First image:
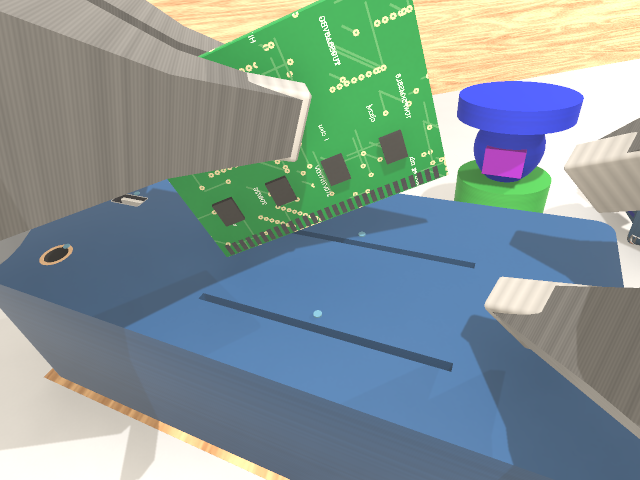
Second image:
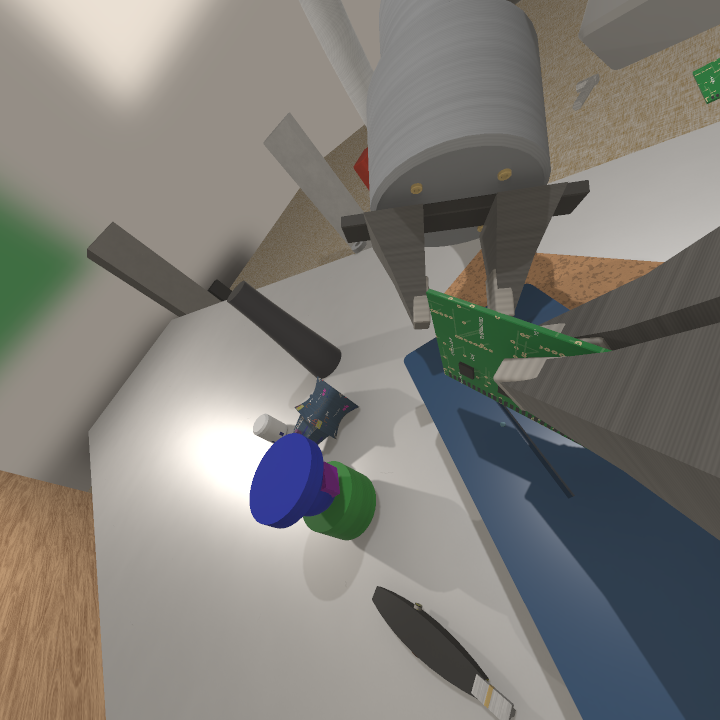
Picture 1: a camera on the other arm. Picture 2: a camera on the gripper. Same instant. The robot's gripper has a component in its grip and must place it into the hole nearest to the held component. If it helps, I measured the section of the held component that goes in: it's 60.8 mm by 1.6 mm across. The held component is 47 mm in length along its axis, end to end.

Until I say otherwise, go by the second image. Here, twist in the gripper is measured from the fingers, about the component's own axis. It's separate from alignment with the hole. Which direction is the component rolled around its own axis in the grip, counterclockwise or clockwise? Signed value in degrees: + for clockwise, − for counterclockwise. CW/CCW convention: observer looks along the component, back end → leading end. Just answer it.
6
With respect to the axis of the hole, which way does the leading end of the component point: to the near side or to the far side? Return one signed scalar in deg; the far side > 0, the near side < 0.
10
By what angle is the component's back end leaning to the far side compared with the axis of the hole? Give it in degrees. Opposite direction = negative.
-10
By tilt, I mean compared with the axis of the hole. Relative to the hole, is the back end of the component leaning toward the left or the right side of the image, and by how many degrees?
Toward the right side, 12 degrees
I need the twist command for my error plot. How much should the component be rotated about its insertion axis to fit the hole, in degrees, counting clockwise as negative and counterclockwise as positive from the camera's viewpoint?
-30°
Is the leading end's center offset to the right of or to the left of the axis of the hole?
Right
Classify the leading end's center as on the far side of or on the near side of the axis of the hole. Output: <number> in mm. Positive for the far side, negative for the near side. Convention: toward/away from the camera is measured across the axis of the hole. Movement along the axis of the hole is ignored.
-4
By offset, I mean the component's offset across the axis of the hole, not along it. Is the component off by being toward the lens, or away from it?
Toward the lens, 4 mm.
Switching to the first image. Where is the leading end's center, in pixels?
(332, 216)
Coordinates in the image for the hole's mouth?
(357, 243)
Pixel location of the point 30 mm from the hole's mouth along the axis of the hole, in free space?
(350, 142)
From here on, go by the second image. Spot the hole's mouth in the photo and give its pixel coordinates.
(512, 419)
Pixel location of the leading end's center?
(523, 413)
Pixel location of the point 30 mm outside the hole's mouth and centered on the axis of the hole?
(491, 374)
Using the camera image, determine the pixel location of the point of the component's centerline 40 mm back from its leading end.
(537, 347)
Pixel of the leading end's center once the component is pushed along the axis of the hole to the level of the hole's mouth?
(528, 426)
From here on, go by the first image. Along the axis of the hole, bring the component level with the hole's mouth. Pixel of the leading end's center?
(335, 246)
